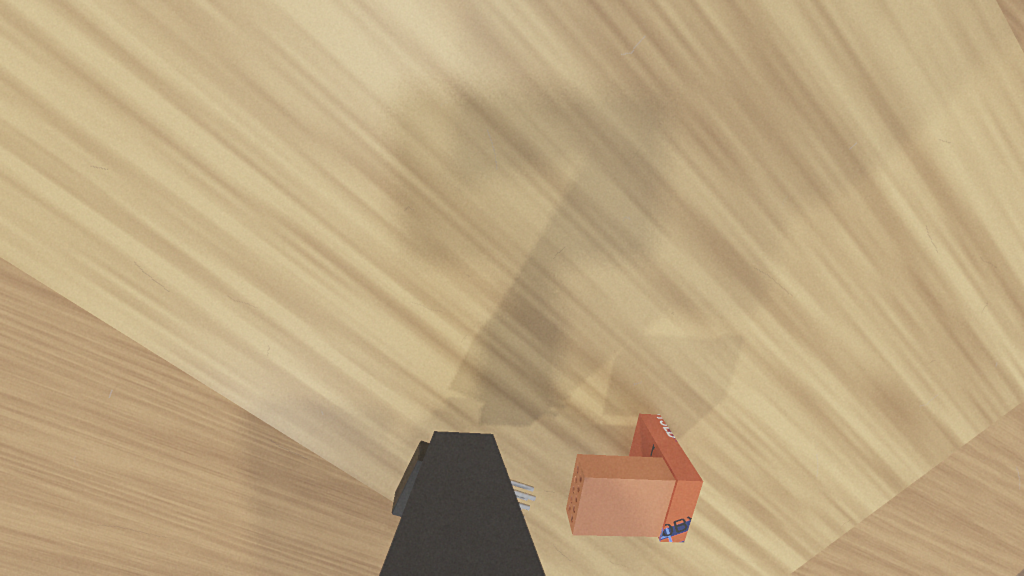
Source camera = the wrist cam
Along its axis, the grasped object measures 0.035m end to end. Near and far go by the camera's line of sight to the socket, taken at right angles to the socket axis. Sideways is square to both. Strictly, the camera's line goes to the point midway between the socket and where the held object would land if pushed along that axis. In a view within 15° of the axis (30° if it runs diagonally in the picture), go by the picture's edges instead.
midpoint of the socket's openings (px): [574, 494]
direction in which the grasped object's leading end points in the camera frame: [0.90, 0.38, 0.23]
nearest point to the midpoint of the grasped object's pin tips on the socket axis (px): [526, 492]
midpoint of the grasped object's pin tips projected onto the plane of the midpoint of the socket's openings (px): [570, 513]
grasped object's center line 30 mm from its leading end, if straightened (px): [414, 509]
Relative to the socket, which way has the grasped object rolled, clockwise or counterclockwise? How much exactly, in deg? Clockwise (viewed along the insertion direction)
0 degrees
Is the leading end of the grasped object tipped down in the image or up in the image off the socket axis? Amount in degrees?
down, 13 degrees
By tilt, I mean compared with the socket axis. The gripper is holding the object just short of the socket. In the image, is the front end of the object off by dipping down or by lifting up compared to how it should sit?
down
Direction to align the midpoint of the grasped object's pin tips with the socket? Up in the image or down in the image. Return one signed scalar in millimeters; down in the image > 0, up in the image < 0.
-5
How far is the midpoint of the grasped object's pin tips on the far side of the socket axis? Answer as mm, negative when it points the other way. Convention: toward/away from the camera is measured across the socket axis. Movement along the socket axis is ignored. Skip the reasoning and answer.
5
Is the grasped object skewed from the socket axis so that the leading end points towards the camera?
no
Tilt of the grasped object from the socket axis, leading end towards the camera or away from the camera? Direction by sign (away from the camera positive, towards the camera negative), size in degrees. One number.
14
